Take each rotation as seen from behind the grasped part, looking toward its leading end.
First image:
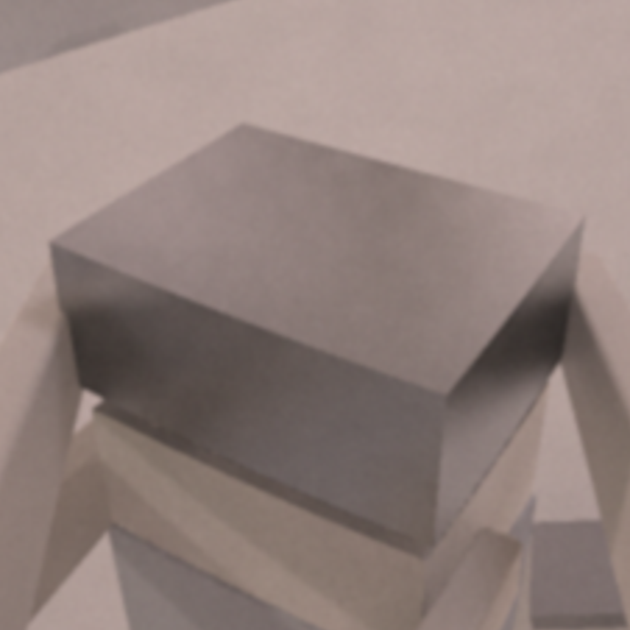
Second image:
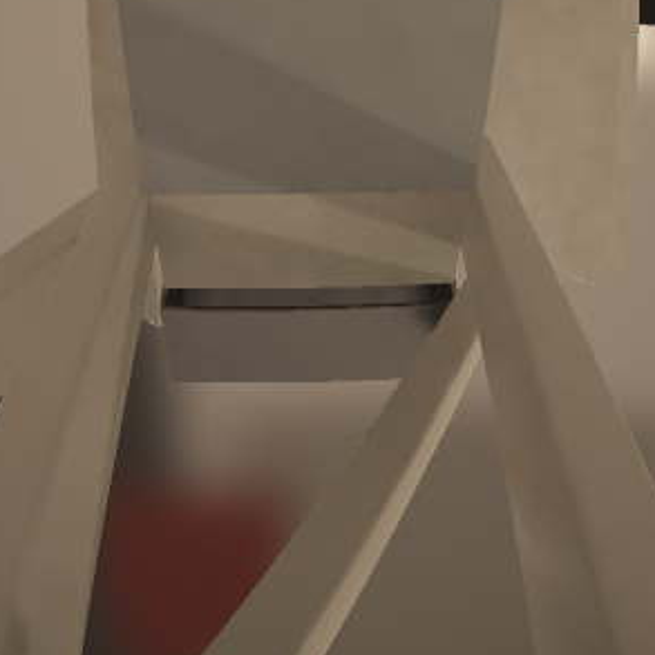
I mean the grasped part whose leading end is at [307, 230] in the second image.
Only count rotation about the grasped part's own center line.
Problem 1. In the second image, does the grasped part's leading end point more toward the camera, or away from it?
Toward
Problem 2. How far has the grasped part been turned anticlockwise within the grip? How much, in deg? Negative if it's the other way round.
-32
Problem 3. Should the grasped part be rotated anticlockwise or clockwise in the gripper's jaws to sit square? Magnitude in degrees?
Anticlockwise, 32°
